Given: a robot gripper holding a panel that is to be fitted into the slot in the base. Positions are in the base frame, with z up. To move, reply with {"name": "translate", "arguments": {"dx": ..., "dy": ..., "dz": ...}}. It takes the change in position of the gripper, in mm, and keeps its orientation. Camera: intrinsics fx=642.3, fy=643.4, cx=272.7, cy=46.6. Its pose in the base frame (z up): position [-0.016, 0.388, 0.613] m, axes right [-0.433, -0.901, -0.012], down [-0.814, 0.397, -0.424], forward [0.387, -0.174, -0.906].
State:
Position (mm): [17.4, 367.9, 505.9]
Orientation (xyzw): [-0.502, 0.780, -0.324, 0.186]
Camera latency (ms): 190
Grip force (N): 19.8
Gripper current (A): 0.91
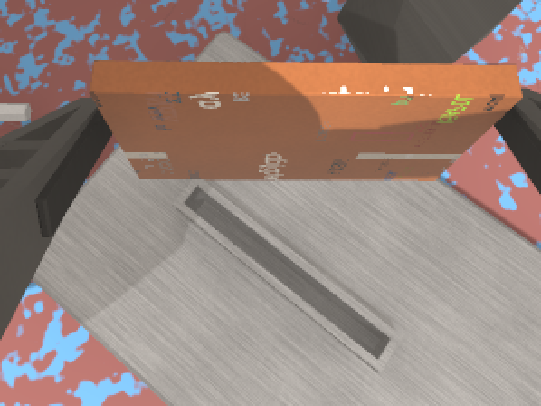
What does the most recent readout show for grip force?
19.8 N
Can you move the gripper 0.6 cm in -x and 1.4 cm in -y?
{"name": "translate", "arguments": {"dx": -6.0, "dy": -14.0, "dz": 0.0}}
